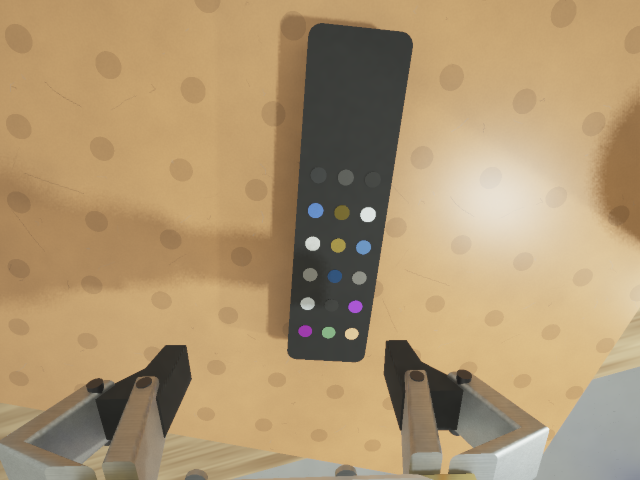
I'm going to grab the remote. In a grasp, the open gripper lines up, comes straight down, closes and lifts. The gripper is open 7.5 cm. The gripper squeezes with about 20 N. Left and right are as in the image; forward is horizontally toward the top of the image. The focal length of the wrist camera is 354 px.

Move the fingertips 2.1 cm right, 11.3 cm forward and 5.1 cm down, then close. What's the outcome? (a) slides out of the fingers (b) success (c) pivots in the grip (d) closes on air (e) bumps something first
b

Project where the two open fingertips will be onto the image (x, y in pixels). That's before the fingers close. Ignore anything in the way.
[244, 53] and [426, 52]

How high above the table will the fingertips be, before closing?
0.8 cm
